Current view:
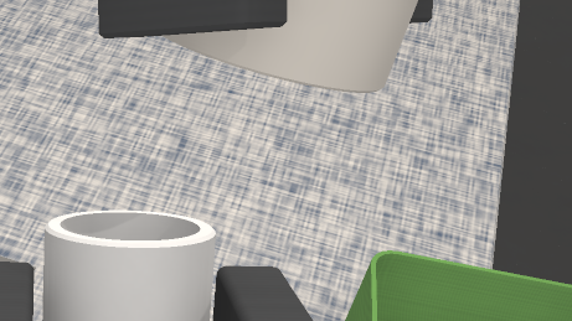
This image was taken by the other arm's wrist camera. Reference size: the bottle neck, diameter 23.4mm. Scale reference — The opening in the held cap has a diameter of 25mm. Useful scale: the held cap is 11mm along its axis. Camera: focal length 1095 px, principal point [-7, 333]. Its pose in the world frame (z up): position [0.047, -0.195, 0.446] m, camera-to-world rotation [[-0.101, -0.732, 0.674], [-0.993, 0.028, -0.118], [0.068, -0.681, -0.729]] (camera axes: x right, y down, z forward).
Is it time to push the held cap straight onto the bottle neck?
Not yet. Swing the held cap's back end 13.9° left and 7.3° away from the camera, pivoting on its leading end. Move the held cap 15.6 mm left and 10.7 mm away from the camera. Then guide it straight on.
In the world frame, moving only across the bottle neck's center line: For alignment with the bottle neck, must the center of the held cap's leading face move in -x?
no
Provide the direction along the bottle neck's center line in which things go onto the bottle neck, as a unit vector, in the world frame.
[-0.50, 0.00, -0.87]
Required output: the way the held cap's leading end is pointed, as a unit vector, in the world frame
[-0.31, 0.19, -0.93]
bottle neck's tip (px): [129, 225]
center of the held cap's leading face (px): [263, 52]
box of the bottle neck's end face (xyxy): [48, 210, 212, 243]
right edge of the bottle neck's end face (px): [212, 229]
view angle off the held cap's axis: 81.0°
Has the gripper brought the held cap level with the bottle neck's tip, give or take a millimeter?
no
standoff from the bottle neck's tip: 23.9 mm
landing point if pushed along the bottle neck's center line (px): [248, 247]
